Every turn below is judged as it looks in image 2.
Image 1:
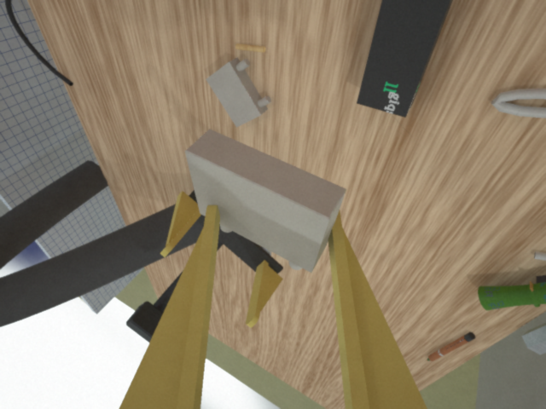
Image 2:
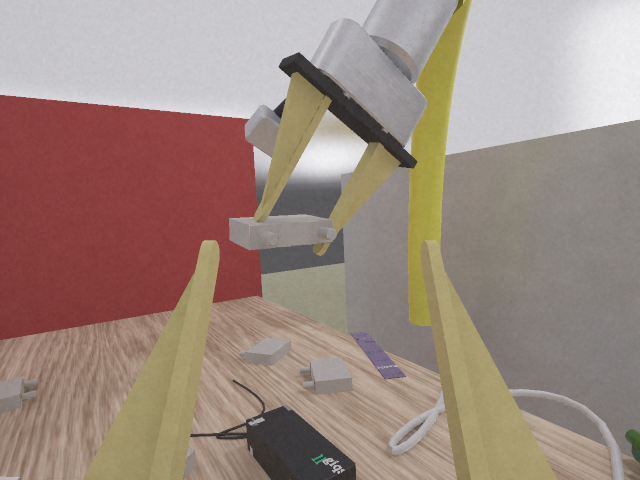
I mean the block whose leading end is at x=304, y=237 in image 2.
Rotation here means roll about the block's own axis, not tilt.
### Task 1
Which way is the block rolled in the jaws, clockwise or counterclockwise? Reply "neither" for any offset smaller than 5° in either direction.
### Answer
counterclockwise
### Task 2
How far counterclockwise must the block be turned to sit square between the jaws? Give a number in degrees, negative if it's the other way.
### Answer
-30
